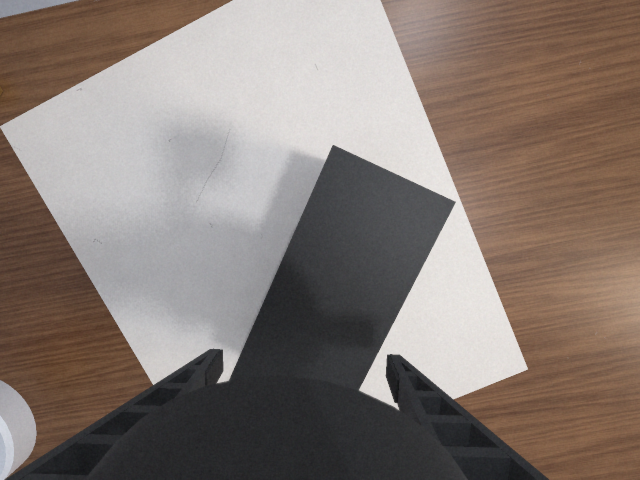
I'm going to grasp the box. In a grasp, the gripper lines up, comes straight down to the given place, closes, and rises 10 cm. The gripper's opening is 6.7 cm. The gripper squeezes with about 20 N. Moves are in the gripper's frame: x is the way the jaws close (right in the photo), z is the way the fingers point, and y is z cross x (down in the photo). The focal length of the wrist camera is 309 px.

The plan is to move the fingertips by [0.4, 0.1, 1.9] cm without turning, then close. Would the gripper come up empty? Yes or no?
Yes
